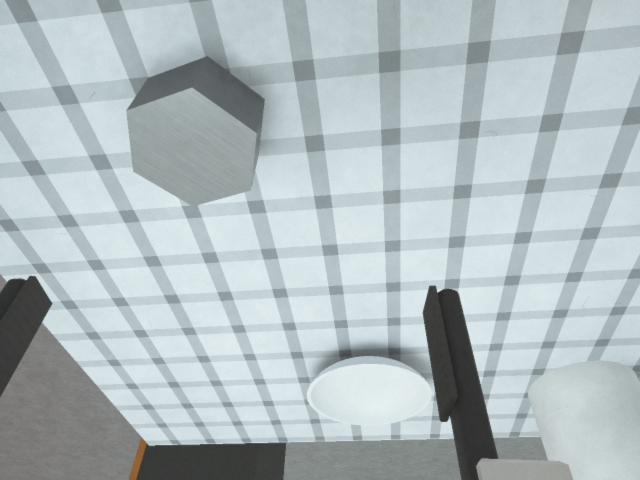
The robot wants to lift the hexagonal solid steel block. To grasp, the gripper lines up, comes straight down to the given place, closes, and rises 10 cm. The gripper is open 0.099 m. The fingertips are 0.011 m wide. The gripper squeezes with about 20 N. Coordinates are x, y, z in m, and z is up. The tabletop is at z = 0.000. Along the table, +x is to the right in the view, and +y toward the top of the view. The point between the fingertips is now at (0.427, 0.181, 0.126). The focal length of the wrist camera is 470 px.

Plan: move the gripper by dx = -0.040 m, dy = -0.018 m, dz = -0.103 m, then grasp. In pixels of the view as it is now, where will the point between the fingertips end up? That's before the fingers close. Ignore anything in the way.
(187, 139)

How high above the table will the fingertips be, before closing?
0.024 m

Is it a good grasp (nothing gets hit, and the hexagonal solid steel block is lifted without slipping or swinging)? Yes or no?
Yes

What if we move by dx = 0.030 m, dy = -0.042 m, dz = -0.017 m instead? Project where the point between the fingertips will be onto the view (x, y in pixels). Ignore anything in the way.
(343, 335)

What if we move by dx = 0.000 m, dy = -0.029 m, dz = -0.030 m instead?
(258, 280)

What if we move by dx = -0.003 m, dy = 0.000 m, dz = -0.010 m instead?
(229, 265)

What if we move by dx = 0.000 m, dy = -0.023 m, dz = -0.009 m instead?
(248, 319)
